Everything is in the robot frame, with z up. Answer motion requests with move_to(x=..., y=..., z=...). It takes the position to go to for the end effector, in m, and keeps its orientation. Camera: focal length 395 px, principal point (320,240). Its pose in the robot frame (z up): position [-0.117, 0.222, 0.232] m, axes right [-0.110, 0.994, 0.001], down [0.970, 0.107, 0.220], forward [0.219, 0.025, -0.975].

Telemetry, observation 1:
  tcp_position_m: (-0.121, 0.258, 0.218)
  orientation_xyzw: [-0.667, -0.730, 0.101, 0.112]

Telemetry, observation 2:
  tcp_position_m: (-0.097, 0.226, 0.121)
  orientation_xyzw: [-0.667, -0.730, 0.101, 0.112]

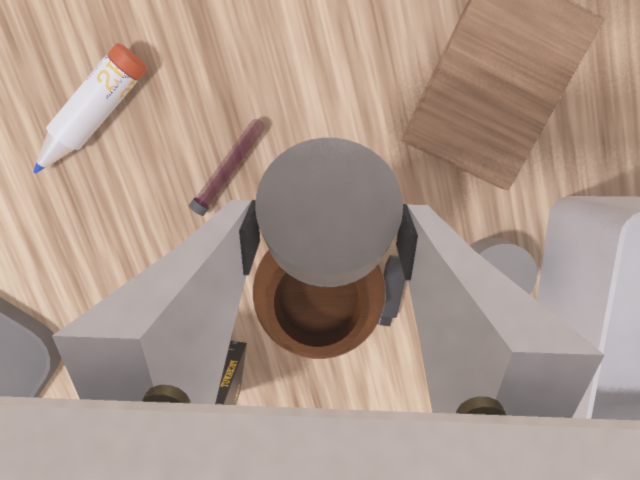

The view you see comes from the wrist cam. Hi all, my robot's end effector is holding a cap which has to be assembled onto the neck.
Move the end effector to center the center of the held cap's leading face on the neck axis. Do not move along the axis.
move_to(x=-0.071, y=0.226, z=0.126)
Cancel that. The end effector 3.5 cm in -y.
move_to(x=-0.097, y=0.191, z=0.121)
